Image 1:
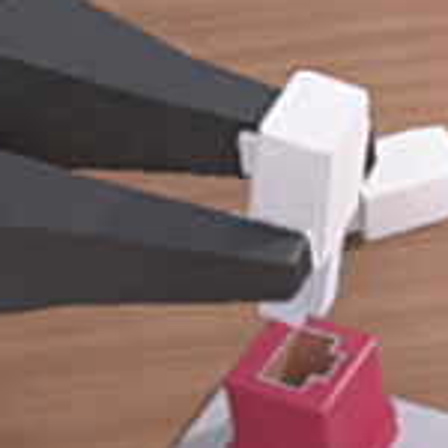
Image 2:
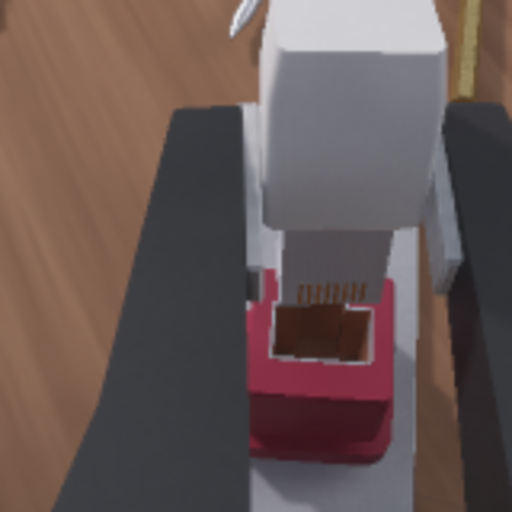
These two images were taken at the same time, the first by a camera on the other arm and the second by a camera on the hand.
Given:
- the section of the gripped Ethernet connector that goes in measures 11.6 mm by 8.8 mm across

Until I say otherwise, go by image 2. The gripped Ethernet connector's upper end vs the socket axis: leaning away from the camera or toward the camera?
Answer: Away
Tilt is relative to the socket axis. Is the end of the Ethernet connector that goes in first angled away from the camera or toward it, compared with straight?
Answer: toward
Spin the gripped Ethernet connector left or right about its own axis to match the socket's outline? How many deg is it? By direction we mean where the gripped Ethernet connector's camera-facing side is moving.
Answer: Left, 6 degrees
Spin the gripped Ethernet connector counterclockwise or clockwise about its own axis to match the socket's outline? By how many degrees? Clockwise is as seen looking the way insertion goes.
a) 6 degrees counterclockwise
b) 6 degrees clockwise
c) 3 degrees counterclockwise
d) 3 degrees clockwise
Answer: b
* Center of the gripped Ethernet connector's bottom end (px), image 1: [294, 296]
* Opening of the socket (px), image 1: [299, 357]
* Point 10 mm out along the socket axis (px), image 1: [292, 310]
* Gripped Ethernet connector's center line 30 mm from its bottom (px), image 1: [310, 149]
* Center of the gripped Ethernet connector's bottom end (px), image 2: [327, 283]
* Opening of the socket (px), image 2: [322, 333]
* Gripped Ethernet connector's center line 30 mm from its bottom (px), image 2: [350, 78]
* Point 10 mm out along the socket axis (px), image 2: [327, 299]
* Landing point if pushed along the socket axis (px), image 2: [320, 328]
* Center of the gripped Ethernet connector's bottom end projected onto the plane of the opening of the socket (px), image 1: [304, 358]
